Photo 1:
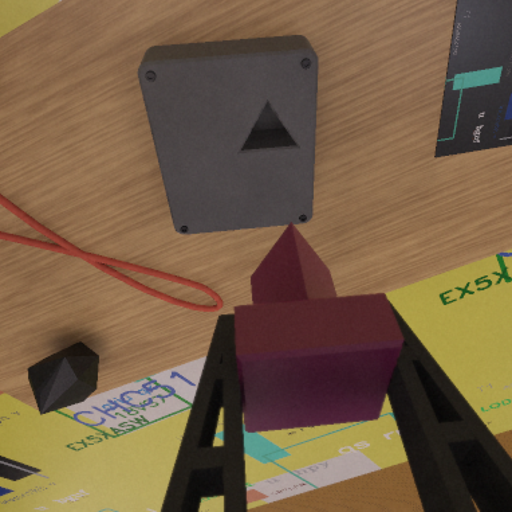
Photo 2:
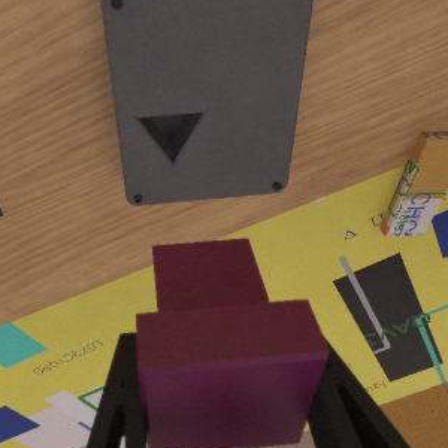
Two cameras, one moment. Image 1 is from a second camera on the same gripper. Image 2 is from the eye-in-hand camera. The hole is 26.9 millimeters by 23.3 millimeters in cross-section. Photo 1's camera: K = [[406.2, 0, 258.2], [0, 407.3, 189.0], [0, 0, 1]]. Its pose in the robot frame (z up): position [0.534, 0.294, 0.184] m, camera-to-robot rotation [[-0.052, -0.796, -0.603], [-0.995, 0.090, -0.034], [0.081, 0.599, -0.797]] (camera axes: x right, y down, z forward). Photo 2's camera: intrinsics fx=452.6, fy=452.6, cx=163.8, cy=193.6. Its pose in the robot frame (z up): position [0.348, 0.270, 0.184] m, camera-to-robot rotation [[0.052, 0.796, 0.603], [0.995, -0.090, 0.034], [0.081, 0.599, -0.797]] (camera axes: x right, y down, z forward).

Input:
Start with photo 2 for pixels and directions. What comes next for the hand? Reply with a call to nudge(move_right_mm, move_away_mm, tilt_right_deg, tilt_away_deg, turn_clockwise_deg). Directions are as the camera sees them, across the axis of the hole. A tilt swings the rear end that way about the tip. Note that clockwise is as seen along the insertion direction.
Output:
nudge(-1.0, 1.5, 0, 0, -1)
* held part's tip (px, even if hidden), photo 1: [289, 254]
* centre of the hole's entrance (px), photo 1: [268, 134]
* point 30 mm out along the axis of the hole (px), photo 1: [276, 171]
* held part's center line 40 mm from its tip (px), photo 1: [313, 377]
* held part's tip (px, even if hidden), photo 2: [199, 258]
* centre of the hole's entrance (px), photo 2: [171, 133]
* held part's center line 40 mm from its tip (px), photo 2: [226, 395]
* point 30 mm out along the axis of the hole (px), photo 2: [179, 174]
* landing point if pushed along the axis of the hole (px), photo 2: [173, 129]
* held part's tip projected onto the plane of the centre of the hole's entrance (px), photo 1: [267, 137]
